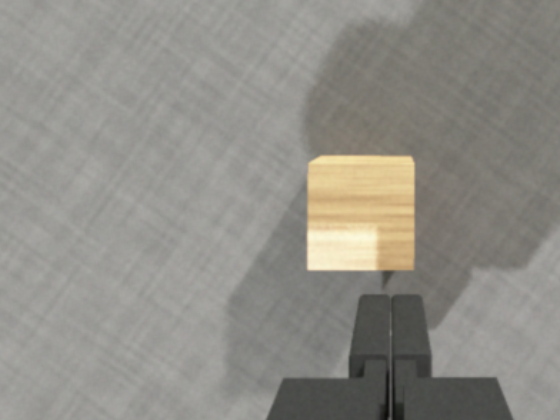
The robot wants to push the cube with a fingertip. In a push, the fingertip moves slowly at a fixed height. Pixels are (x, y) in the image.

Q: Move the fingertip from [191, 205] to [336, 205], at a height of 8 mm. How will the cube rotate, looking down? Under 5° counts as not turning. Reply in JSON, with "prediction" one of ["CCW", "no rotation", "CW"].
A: {"prediction": "no rotation"}

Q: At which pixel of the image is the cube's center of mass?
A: [363, 208]

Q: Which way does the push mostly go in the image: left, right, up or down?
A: right
